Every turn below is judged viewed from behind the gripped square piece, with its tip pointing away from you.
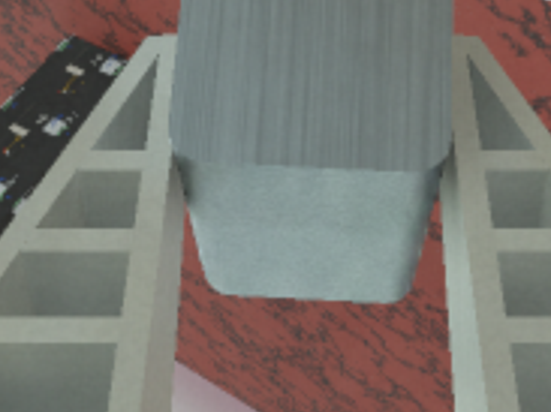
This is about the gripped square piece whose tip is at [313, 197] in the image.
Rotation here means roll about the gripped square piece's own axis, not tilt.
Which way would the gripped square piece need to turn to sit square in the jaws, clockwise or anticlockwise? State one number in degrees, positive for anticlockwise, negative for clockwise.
+3.0
